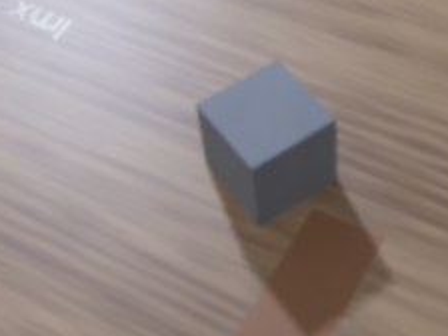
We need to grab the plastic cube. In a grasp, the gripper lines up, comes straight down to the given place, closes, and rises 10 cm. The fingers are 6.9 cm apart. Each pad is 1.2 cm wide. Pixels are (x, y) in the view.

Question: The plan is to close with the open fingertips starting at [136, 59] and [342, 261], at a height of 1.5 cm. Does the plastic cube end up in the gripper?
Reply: Yes
